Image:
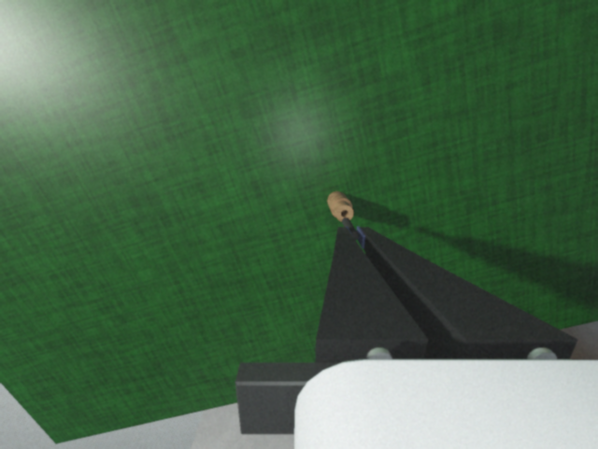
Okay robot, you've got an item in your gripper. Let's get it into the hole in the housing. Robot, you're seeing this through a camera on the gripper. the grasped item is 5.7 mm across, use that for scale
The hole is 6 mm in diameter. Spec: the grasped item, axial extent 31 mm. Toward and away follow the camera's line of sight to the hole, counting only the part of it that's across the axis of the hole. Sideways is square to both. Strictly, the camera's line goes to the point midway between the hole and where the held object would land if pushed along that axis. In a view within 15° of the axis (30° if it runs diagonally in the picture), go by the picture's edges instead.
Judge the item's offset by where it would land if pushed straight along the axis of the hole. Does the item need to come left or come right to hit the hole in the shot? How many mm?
Right, 1.9 mm
